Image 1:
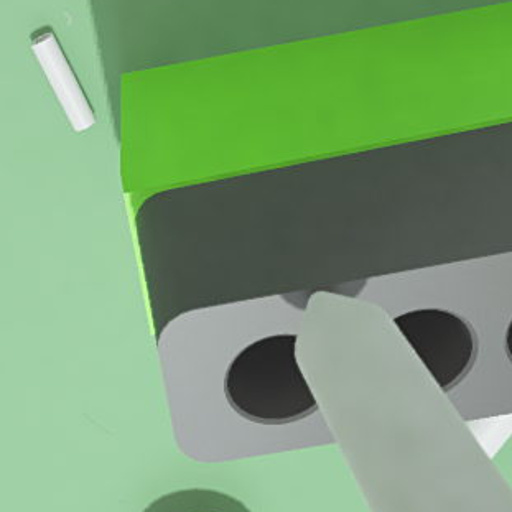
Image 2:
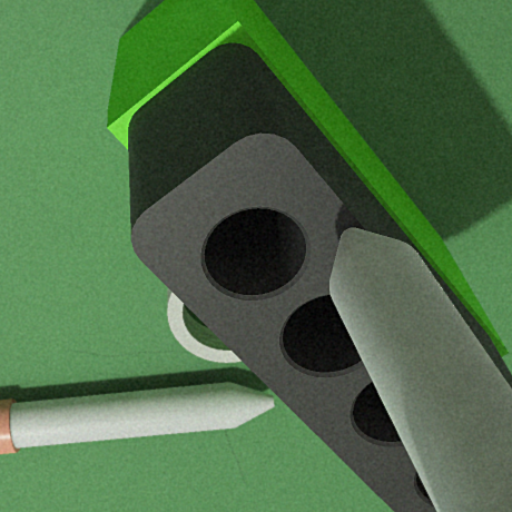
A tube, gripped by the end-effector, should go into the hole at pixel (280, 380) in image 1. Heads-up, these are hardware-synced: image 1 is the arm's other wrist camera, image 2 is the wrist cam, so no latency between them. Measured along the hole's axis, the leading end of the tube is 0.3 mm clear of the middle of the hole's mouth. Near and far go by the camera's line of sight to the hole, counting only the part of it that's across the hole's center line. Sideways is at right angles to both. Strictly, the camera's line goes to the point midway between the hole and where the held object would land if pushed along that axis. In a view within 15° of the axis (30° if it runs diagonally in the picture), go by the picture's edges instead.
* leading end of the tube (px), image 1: x=320, y=301
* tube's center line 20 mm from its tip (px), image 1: x=359, y=368
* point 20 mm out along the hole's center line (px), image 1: x=307, y=459
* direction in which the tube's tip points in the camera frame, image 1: [-0.03, -0.46, 0.89]
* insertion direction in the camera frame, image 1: [0.00, -0.51, 0.86]
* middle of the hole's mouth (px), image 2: x=255, y=255
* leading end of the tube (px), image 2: x=351, y=237
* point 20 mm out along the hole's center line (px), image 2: x=273, y=323
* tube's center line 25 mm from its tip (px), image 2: x=401, y=322
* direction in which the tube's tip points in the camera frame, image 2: [-0.07, -0.51, 0.86]
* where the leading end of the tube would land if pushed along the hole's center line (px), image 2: x=351, y=236
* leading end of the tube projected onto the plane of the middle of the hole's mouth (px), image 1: x=319, y=300
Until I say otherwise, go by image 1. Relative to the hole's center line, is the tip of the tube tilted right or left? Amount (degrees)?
3 deg left
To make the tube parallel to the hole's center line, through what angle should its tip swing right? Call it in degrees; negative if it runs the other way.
3
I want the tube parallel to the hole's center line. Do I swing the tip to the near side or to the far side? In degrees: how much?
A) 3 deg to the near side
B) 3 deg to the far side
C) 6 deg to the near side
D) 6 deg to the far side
A
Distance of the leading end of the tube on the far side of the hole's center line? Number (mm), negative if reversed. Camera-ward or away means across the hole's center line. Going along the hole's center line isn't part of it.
-12.3
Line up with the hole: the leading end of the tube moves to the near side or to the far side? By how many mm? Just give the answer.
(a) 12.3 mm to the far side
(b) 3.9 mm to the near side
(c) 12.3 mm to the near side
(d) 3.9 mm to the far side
a
